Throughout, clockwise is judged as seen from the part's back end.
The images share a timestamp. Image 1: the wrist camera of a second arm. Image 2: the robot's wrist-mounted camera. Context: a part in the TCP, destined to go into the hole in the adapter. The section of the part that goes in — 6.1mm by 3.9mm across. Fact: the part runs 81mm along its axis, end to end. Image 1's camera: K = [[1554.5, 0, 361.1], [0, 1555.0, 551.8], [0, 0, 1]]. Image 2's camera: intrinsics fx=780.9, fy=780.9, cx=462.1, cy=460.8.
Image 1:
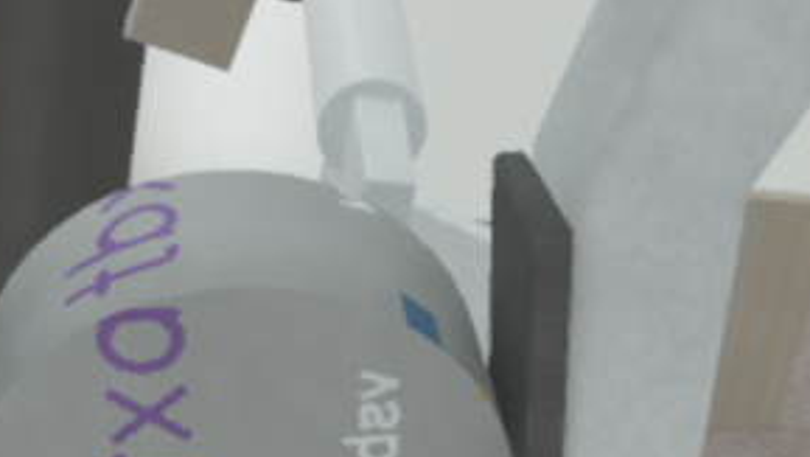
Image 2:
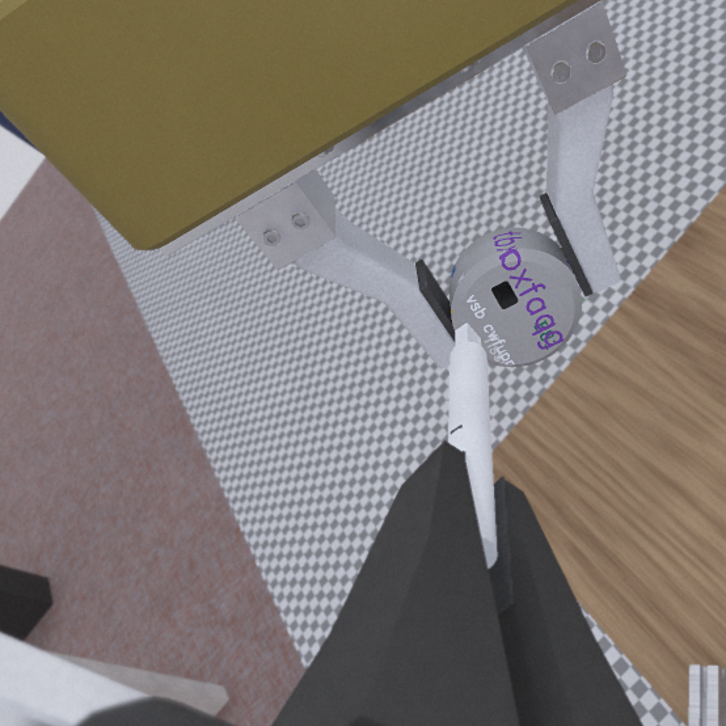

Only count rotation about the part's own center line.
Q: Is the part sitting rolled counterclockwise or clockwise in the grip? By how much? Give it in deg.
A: 13° clockwise
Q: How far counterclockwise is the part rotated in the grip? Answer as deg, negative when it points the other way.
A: -13
